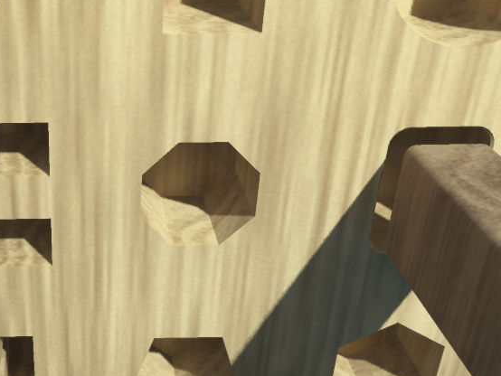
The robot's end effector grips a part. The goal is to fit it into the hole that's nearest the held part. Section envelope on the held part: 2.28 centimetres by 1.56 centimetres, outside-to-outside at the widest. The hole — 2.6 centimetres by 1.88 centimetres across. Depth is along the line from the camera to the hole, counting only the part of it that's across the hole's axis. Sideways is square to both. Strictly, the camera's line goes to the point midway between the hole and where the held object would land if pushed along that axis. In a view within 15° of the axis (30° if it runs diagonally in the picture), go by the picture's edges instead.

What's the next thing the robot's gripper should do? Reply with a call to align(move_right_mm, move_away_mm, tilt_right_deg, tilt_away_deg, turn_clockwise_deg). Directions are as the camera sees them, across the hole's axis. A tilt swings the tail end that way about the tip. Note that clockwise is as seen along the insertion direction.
align(0.1, 0.4, 0, 0, 0)
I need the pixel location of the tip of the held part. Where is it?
(435, 201)
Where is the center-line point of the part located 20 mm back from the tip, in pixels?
(486, 258)
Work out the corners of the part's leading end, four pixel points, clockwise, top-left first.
(406, 145), (493, 143), (463, 253), (382, 254)
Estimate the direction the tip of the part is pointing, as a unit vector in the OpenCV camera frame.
[-0.01, -0.50, 0.87]
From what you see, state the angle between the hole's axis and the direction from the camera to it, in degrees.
36 degrees
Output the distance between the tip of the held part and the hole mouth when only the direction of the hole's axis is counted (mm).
4 mm
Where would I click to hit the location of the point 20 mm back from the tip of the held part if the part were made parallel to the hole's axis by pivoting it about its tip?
(486, 258)
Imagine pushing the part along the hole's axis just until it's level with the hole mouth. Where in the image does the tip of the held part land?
(427, 191)
